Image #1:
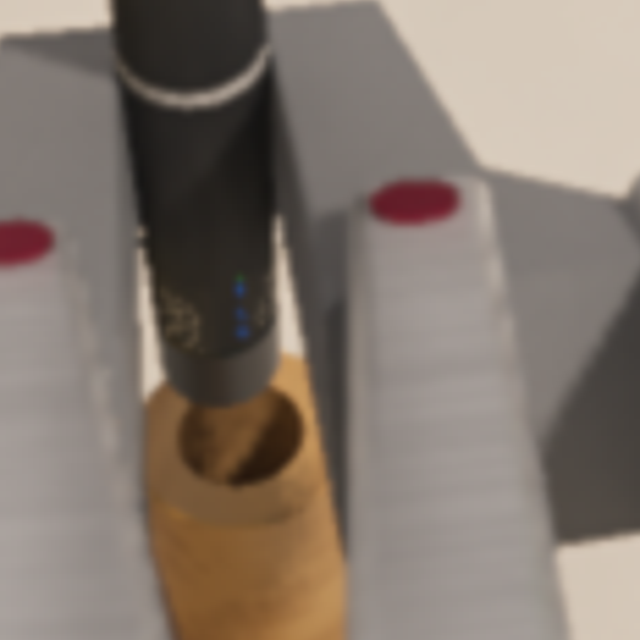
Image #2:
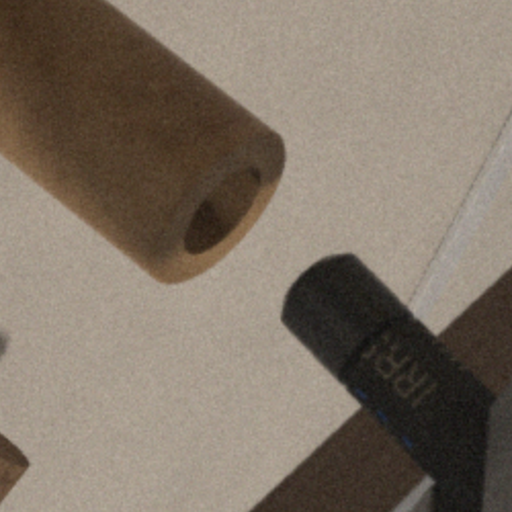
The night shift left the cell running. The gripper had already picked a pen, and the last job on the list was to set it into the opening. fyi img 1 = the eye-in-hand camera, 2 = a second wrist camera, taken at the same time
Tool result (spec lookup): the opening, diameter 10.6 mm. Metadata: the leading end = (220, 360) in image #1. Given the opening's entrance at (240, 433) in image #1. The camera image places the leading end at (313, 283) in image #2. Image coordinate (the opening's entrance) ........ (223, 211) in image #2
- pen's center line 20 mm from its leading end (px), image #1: (208, 227)
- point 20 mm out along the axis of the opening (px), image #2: (380, 335)
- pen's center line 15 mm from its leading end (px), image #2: (419, 391)
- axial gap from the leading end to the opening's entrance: 12 mm
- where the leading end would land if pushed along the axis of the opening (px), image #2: (220, 209)
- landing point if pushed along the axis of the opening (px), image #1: (237, 440)
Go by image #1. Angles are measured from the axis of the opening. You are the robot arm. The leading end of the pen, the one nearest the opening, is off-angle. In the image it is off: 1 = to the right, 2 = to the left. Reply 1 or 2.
2
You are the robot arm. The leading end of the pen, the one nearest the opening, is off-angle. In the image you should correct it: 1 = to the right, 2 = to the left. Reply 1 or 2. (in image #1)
1
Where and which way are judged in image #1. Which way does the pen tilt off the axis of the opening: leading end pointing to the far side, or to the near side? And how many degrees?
7.3 degrees to the far side
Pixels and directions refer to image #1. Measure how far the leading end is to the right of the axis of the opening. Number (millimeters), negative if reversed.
0
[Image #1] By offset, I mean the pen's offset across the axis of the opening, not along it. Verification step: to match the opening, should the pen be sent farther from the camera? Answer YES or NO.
YES
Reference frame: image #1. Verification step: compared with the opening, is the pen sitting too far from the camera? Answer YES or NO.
NO
